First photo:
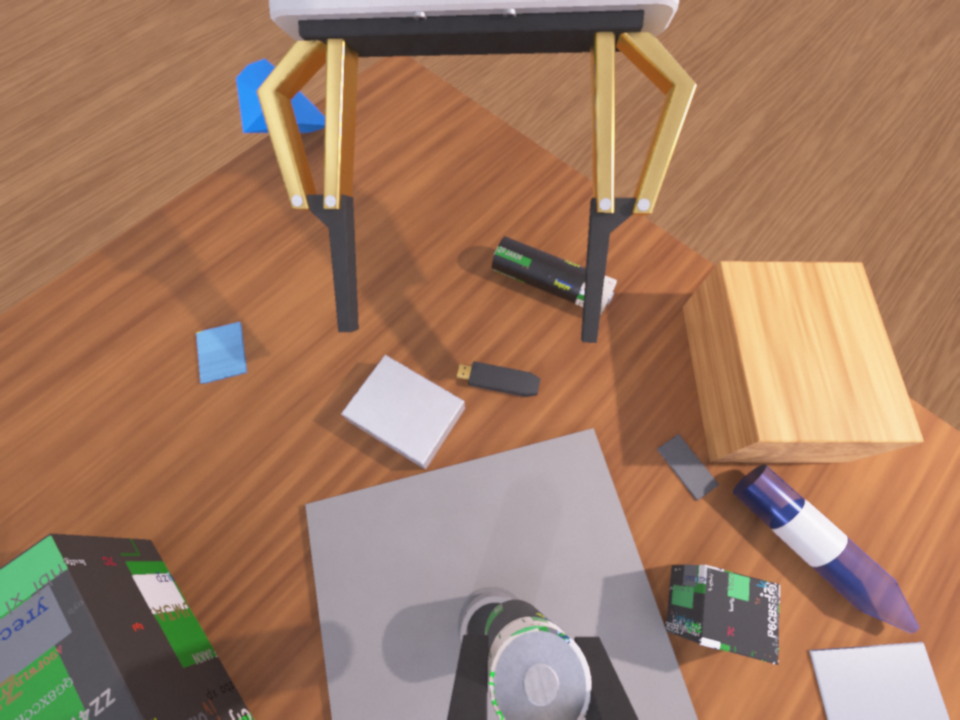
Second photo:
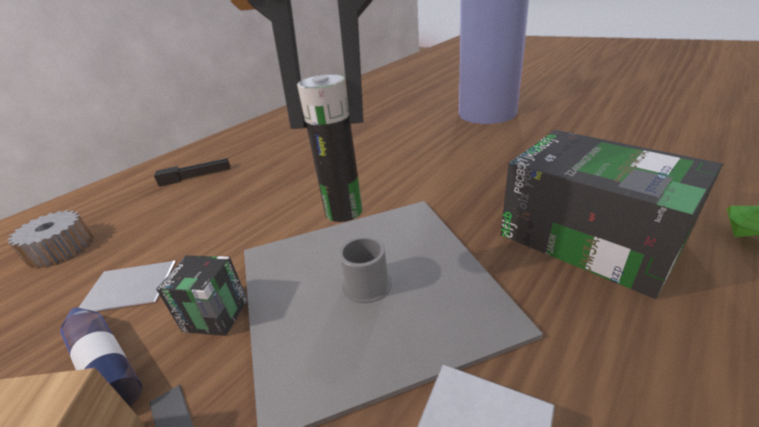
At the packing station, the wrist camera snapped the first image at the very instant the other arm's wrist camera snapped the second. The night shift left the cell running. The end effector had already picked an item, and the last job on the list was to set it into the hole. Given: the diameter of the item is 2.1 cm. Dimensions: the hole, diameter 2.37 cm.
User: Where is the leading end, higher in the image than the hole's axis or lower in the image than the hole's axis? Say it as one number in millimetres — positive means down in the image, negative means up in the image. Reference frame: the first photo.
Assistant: -4.7
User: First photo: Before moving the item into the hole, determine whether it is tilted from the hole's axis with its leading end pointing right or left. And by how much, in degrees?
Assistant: 0 degrees
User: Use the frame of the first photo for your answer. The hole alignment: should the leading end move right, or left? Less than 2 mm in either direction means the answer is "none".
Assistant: left
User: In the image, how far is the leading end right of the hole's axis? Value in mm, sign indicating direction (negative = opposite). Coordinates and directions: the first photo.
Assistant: 6.1
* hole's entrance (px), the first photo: x=495, y=635
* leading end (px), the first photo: x=515, y=633
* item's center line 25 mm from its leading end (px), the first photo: x=522, y=645
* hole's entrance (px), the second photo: x=361, y=250
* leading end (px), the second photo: x=344, y=211
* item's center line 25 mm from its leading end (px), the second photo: x=336, y=171
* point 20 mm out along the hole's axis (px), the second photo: x=357, y=223
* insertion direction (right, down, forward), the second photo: [0.10, 0.82, 0.57]
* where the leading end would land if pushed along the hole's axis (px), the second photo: x=351, y=256
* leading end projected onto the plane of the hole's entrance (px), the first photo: x=510, y=622
